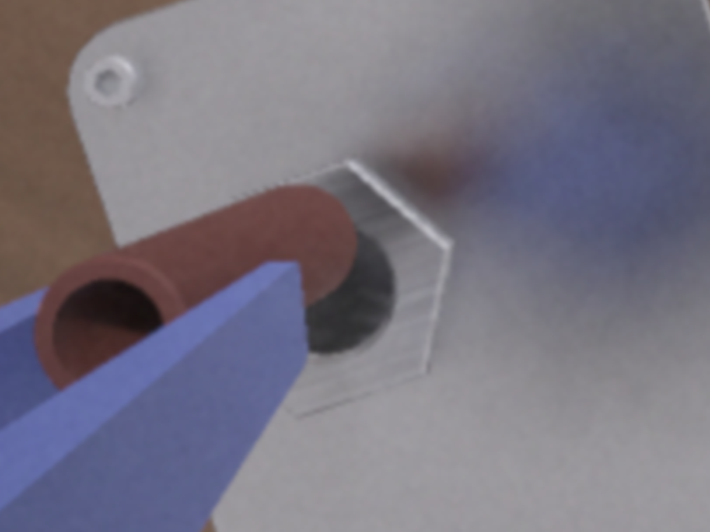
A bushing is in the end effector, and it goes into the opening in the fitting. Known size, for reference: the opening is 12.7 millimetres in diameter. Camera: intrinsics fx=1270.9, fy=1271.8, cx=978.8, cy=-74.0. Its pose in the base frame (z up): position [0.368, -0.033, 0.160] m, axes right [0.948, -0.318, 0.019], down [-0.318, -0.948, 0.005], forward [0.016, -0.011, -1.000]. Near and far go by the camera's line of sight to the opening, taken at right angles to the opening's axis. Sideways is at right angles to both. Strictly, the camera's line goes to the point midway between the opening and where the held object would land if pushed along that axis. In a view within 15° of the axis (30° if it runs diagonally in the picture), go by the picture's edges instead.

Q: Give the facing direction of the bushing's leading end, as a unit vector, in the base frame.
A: [-0.01, 0.00, -1.00]
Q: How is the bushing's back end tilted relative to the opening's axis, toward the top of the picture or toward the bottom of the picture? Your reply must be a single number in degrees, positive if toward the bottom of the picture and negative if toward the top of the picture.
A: 0
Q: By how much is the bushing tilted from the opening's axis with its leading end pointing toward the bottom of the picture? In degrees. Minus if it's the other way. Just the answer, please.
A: 0
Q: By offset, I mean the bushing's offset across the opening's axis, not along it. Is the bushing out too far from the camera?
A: No
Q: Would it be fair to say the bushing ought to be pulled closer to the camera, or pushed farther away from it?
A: pushed
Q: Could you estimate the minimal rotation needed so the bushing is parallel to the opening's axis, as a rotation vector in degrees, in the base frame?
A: [0, 0, 0]
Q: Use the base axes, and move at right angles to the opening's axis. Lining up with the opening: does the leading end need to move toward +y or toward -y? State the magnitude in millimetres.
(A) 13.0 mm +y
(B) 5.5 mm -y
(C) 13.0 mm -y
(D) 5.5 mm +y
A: B
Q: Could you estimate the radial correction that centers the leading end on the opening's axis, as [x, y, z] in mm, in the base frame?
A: [-2.2, -5.5, 0.0]
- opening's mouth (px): [322, 290]
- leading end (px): [295, 243]
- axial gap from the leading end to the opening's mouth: 5.4 mm
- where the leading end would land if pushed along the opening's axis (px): [325, 228]
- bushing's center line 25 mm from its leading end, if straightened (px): [112, 332]
